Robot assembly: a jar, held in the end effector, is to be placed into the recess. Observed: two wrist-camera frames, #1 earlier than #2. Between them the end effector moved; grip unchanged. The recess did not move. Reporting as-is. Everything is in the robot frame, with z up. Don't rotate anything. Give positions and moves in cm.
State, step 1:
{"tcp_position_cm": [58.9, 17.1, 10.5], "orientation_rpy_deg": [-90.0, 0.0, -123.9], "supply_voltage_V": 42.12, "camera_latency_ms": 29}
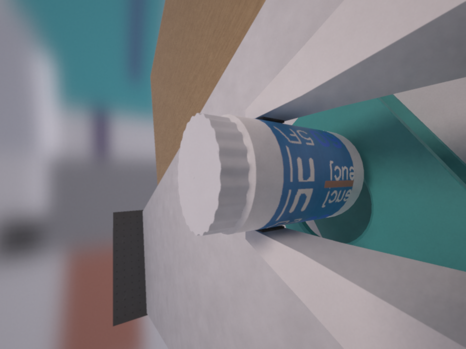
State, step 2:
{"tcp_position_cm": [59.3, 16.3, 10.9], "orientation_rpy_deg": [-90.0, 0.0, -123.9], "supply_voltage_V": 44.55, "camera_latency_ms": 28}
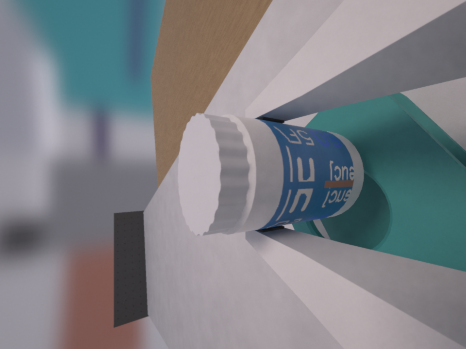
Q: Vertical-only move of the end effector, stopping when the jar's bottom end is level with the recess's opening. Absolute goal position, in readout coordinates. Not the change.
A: [59.3, 16.3, 9.5]

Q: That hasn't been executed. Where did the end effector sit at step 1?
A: [58.9, 17.1, 10.5]
